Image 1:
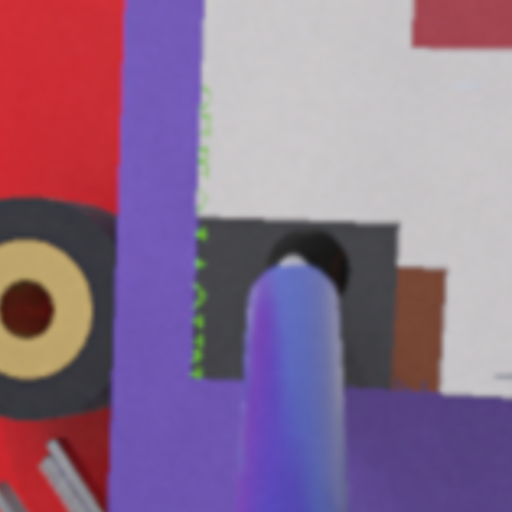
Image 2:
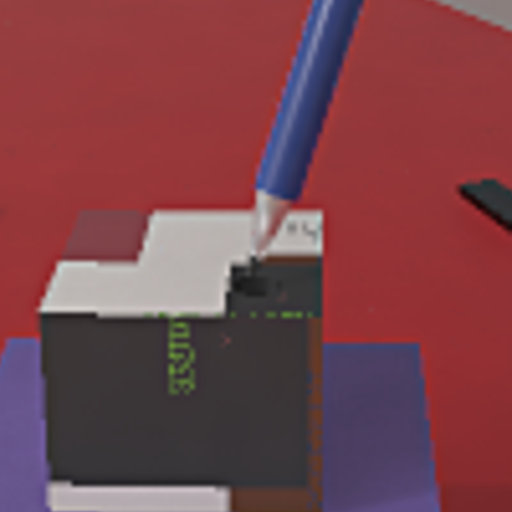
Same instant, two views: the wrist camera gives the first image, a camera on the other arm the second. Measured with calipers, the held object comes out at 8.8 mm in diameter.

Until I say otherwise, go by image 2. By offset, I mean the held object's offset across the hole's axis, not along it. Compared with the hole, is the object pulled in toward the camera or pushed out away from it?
Pulled in
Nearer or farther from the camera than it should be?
nearer
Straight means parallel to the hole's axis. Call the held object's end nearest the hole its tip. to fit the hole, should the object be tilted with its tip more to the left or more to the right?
right
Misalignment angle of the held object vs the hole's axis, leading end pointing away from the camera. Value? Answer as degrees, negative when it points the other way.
-12
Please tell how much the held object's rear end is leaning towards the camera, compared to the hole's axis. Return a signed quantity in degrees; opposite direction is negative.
-12
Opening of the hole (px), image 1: (307, 271)
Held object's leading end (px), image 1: (293, 258)
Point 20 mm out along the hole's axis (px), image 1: (263, 268)
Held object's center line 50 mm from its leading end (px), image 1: (292, 434)
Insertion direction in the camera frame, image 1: [0.24, -0.15, 0.96]
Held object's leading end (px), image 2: (249, 276)
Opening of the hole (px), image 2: (257, 285)
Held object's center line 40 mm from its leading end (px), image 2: (316, 70)
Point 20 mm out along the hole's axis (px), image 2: (256, 185)
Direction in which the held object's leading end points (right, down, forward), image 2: [-0.30, 0.95, 0.09]
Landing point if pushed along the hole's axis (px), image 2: (249, 288)
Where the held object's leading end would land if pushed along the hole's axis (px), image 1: (298, 258)
